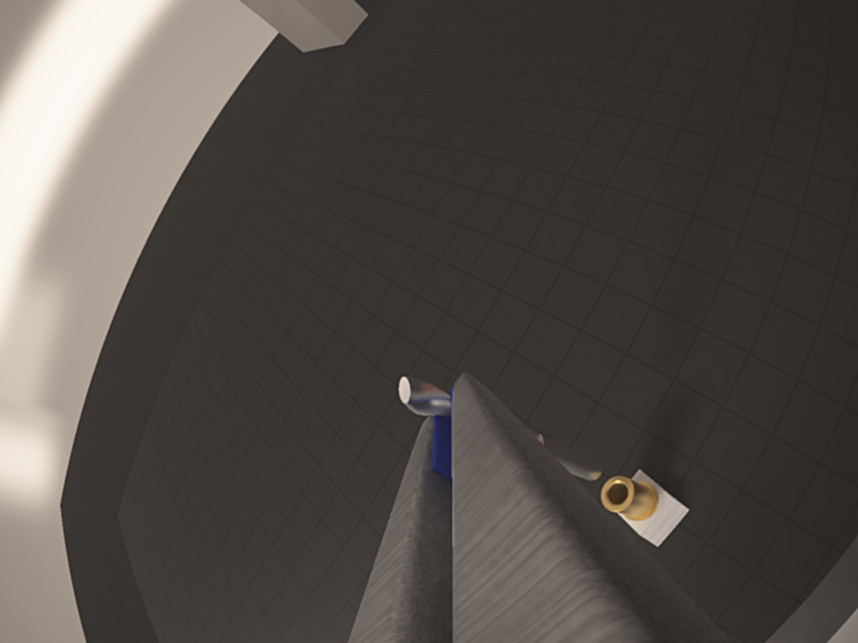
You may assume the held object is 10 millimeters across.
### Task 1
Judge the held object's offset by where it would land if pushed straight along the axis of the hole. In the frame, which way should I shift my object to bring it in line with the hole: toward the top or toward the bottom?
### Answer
bottom

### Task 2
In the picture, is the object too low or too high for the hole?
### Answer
It's too high in the picture.

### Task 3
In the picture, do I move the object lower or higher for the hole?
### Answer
Move it lower in the picture.

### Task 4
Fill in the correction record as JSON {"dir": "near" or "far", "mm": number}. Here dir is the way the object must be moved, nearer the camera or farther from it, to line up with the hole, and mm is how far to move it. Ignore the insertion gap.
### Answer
{"dir": "near", "mm": 8.8}
